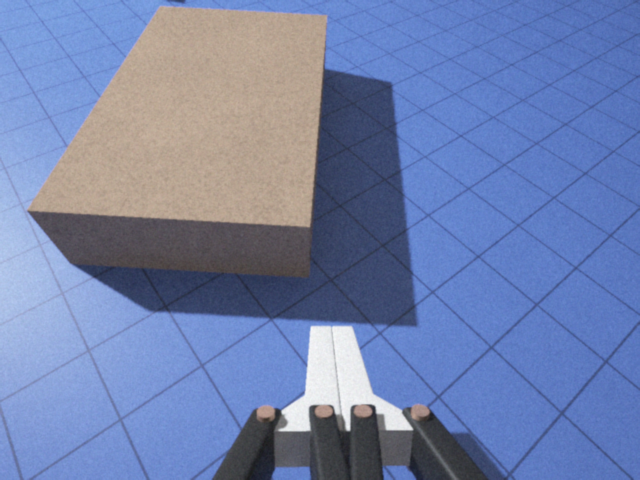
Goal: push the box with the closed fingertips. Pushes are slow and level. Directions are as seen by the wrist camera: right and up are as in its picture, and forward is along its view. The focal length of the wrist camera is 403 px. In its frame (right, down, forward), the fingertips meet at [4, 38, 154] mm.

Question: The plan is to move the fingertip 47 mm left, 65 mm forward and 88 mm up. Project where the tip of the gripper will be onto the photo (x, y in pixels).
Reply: [241, 148]

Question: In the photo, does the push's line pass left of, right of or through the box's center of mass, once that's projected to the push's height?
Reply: Through it

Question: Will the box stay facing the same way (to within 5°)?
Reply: Yes.
